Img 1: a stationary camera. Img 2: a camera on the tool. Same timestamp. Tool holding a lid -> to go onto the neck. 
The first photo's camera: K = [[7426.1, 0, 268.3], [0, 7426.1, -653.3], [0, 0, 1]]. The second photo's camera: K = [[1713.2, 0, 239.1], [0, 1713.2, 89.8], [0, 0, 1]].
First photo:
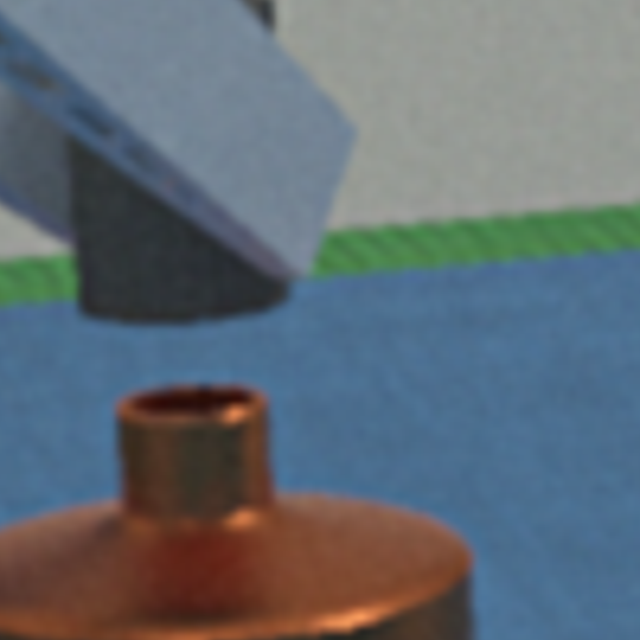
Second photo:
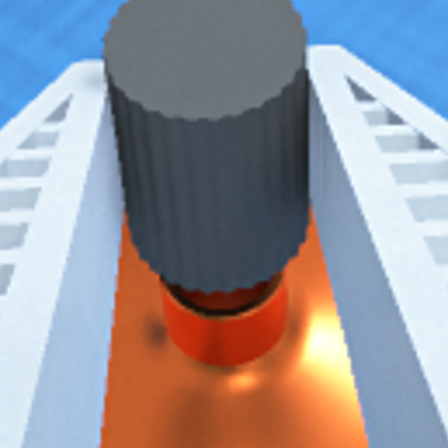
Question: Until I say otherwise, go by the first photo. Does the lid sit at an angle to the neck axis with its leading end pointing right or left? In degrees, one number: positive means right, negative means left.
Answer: 0
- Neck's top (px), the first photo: (191, 400)
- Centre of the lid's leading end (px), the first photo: (184, 302)
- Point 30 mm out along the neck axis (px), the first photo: (173, 60)
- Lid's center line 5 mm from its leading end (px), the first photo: (181, 245)
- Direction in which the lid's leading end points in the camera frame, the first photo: [0.06, 0.99, 0.09]
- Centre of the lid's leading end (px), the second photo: (219, 217)
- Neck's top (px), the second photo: (222, 265)
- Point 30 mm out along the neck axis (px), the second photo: (209, 75)
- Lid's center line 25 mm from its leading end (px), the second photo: (205, 50)
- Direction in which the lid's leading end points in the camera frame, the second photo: [0.04, 0.66, 0.75]
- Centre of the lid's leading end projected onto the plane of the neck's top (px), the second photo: (222, 267)
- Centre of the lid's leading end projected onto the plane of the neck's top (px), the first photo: (189, 401)
